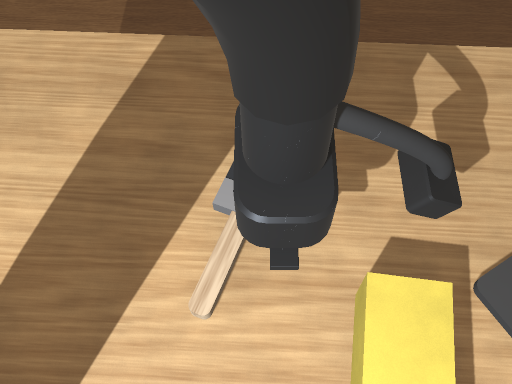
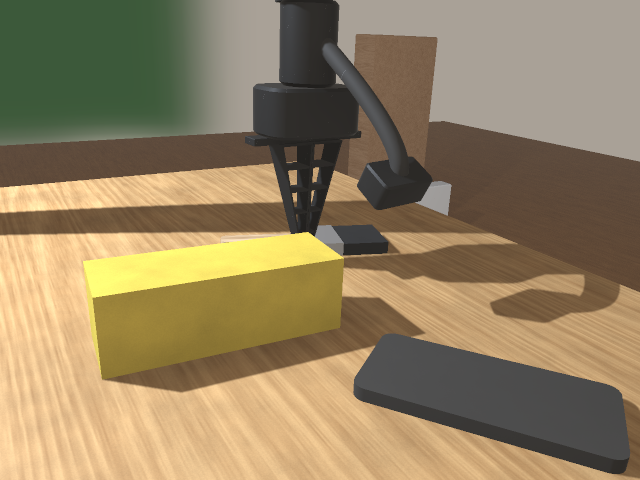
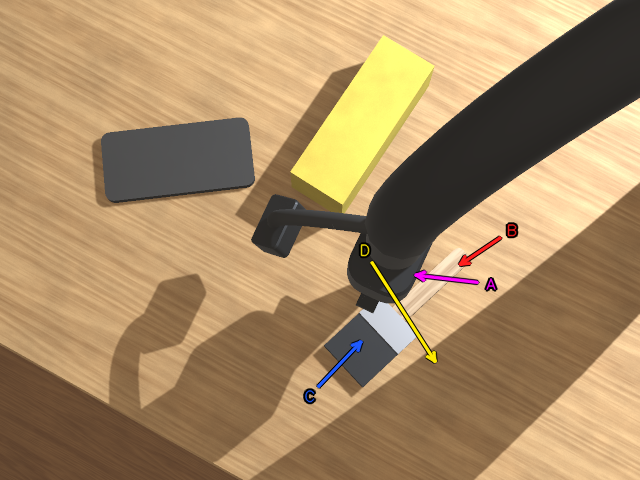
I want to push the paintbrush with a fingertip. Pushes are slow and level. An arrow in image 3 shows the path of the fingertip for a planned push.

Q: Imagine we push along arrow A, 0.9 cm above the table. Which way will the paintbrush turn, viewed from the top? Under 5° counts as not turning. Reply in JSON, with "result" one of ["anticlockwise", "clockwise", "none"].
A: {"result": "anticlockwise"}
